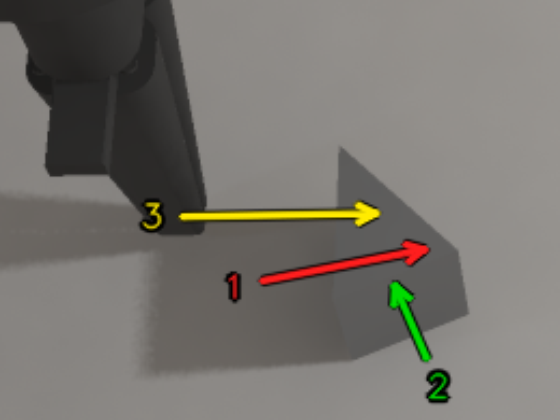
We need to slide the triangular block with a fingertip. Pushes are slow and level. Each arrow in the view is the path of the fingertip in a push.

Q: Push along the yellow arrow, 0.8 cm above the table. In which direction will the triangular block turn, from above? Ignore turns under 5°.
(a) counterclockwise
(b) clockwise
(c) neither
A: b
